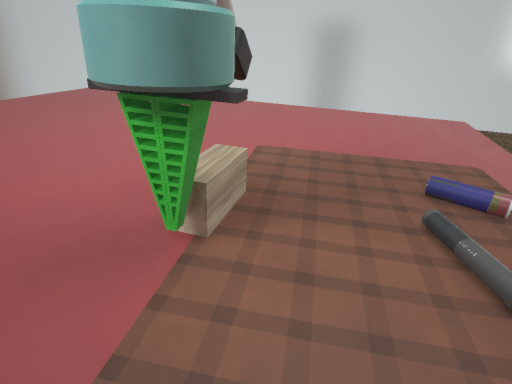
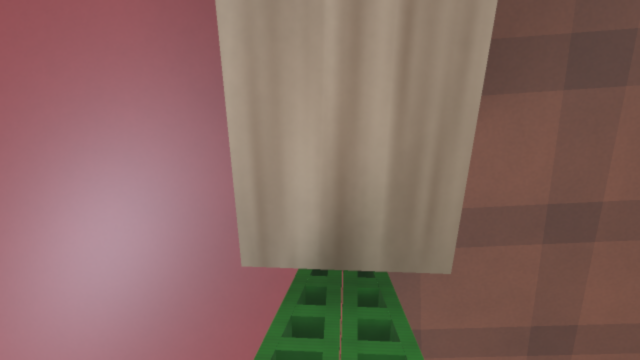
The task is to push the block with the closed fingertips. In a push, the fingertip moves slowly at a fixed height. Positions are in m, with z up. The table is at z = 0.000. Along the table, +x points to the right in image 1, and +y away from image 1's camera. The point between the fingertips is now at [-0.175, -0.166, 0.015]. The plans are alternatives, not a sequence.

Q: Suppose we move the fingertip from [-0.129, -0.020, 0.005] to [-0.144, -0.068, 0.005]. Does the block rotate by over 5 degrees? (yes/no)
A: no

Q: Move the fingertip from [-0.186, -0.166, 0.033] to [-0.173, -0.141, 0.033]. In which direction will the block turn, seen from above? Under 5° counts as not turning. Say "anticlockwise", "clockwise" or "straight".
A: straight

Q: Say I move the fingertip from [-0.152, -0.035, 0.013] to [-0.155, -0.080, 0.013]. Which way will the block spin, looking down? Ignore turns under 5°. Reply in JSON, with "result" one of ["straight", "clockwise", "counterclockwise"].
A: {"result": "straight"}

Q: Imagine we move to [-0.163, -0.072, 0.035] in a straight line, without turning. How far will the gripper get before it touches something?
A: About 0.010 m

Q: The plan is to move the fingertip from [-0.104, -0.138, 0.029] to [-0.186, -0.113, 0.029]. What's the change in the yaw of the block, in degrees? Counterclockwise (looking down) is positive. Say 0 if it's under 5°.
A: -52

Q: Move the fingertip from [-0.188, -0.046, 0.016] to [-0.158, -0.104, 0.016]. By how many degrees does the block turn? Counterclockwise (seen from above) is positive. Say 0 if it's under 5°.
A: -10

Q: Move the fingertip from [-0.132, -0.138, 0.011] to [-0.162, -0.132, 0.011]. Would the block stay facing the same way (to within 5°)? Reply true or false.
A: false

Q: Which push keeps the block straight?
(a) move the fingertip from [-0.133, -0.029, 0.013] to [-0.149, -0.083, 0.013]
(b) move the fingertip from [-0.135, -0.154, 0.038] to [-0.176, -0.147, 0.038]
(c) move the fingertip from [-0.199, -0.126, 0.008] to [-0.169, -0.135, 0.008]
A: (a)

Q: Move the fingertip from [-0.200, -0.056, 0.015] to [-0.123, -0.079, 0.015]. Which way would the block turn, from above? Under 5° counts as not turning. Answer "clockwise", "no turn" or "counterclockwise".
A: clockwise
